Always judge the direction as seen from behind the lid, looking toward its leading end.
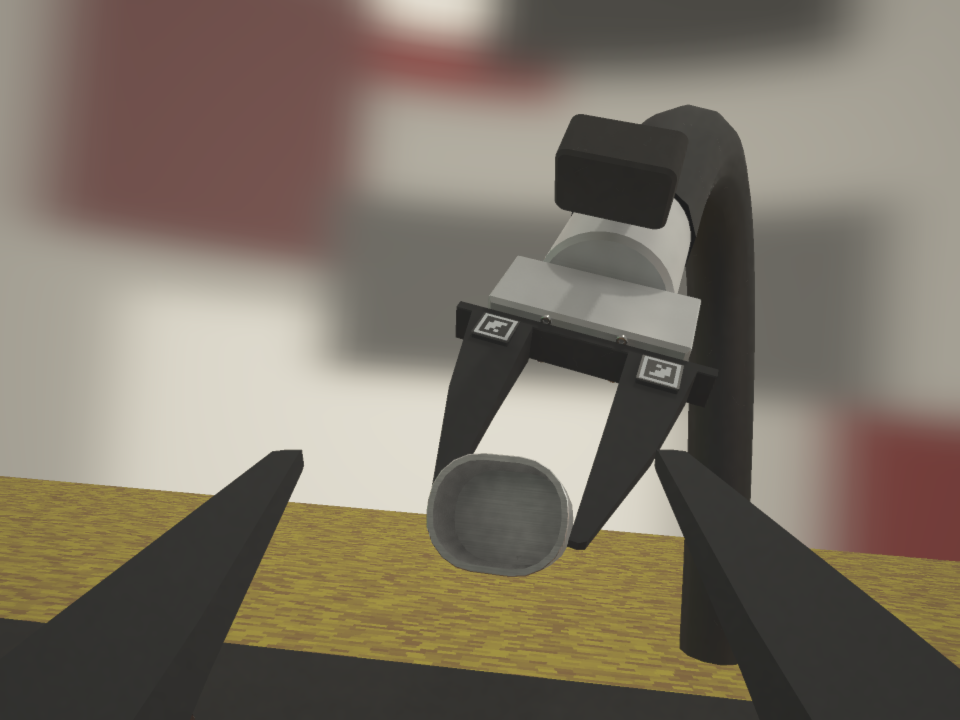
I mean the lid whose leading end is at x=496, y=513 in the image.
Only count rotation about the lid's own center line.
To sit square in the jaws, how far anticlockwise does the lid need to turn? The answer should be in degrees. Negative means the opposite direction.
13
